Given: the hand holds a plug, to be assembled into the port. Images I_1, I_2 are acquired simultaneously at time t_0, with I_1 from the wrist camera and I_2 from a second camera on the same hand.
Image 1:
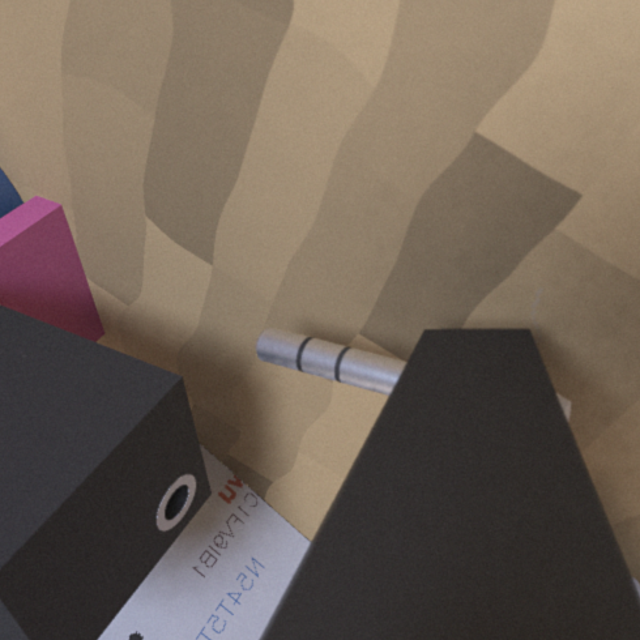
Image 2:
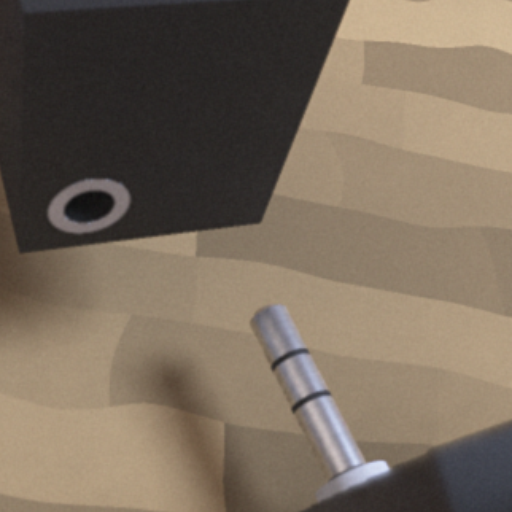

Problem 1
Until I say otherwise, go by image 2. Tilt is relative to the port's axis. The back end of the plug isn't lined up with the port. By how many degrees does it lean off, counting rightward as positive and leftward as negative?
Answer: +7.1°
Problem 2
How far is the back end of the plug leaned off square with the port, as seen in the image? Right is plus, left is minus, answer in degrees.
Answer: 7.1°
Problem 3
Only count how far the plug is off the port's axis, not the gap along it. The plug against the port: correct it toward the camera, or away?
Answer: toward the camera
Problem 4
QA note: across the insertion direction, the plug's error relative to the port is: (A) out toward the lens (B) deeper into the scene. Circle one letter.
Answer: B
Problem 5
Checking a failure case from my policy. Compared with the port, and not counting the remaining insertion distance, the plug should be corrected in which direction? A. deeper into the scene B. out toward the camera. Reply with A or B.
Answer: B
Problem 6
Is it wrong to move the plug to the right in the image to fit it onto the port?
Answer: Yes
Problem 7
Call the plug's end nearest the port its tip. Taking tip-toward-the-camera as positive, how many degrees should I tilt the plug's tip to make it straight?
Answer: -2.9 degrees
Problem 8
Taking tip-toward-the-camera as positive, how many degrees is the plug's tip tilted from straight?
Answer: 2.9 degrees
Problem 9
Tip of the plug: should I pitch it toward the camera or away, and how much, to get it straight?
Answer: Away, 2.9°
